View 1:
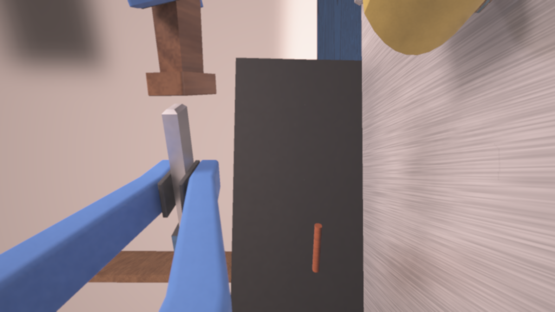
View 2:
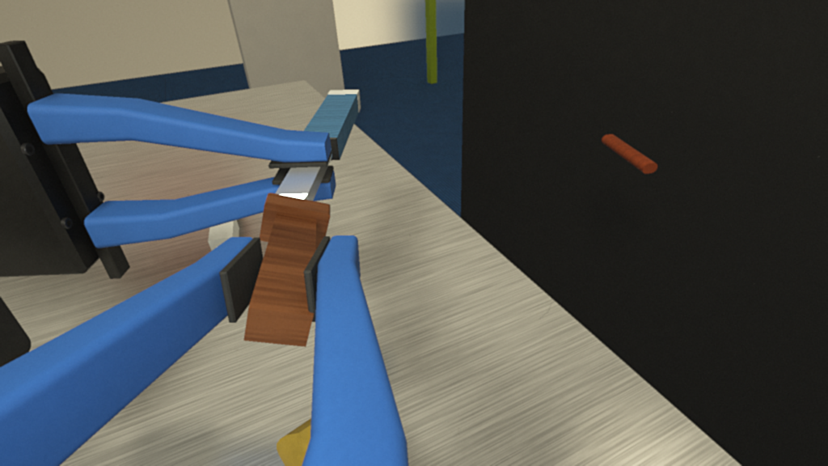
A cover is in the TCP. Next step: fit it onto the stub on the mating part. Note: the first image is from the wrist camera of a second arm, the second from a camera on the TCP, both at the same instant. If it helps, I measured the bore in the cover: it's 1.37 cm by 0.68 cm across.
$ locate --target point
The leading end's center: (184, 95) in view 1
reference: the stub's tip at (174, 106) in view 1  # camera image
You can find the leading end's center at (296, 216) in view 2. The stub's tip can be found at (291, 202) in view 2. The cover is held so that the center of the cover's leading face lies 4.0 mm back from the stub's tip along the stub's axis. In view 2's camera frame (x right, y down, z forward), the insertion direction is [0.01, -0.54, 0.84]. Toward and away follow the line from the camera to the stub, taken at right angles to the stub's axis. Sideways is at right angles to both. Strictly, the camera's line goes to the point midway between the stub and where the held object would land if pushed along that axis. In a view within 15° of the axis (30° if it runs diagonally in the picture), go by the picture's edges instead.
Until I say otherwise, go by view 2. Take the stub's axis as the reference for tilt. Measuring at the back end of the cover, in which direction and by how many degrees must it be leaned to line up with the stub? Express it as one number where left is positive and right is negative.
+7.4°

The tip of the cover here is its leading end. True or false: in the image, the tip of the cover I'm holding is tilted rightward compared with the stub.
False

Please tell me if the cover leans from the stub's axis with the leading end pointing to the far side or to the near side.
Far side

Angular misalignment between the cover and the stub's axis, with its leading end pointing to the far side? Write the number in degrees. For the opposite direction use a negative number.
5.6

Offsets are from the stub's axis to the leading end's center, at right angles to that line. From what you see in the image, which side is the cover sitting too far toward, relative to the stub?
The right

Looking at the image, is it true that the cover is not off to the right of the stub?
No

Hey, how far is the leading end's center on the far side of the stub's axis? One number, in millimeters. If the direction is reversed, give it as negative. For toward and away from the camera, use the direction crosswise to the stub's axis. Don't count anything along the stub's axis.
2.1

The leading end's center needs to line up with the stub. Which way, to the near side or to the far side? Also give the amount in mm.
Near side, 2.1 mm

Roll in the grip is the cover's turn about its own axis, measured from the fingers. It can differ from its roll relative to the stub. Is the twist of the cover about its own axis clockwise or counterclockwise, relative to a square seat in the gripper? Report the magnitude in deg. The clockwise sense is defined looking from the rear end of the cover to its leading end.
Clockwise, 18.3 degrees

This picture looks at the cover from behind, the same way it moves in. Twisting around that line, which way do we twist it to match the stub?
Counterclockwise.

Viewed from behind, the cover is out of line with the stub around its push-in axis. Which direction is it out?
Clockwise
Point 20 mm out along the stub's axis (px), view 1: (166, 51)
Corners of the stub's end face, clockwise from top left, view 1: (166, 109), (174, 103), (182, 103), (174, 109)
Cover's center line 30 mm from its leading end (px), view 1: (177, 11)
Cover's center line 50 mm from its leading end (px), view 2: (282, 303)
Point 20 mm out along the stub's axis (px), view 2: (277, 230)
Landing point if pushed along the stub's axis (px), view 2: (299, 211)
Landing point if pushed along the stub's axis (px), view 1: (186, 105)

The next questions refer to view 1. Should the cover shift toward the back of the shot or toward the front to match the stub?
Toward the front

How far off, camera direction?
0.8 mm too far from the camera.
